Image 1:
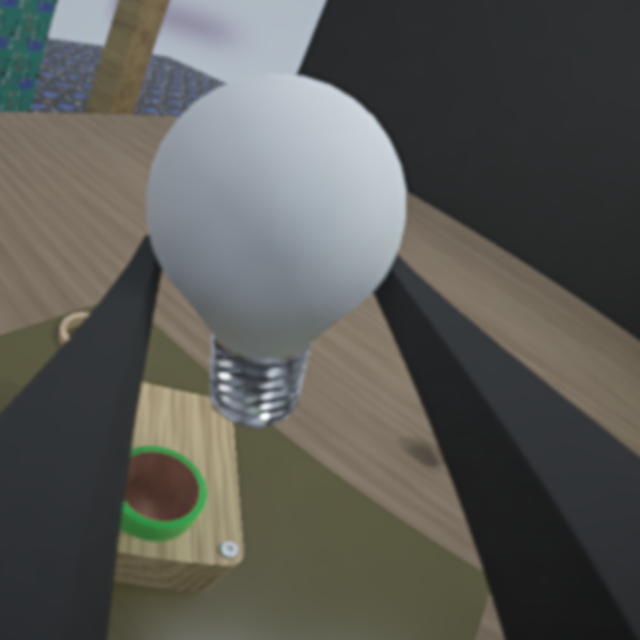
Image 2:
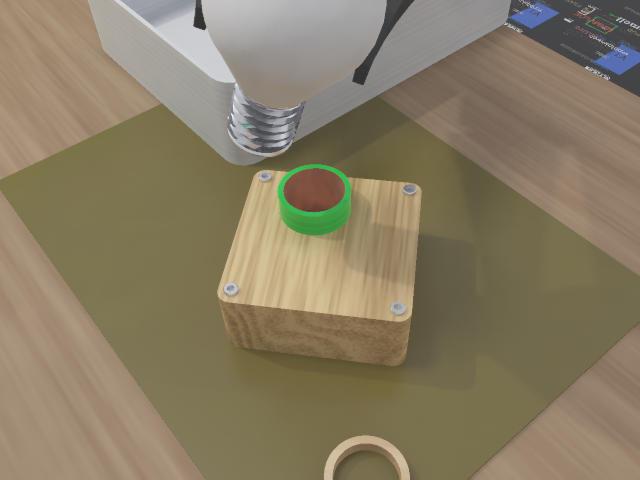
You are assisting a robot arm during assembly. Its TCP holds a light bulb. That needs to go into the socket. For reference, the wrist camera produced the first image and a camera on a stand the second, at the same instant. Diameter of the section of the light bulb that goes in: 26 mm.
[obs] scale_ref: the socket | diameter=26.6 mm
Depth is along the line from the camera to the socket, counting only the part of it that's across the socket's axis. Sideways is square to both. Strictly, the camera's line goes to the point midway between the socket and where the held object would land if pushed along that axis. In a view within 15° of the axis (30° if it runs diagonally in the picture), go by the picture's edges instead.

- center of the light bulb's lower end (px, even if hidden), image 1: (254, 396)
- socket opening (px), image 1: (159, 485)
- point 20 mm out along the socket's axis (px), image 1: (175, 453)
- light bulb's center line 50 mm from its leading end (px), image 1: (272, 241)
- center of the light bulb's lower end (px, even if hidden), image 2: (260, 133)
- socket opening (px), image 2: (314, 189)
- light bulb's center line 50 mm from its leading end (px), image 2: (288, 23)
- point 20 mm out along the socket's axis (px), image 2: (312, 154)
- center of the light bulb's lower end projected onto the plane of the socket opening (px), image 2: (268, 204)
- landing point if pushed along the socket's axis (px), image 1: (211, 465)
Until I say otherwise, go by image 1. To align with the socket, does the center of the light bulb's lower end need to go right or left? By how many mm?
left, 11 mm
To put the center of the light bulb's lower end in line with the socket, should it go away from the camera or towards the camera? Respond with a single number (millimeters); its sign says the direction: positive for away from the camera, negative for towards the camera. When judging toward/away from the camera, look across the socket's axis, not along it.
-17
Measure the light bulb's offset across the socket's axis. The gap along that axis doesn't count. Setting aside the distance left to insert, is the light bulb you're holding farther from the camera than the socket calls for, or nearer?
Farther
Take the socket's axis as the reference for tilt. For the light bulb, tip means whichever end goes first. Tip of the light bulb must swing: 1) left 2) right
1
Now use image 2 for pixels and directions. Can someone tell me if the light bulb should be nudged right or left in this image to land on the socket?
It should be nudged right.
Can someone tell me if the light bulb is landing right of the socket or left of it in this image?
It's landing left of it.
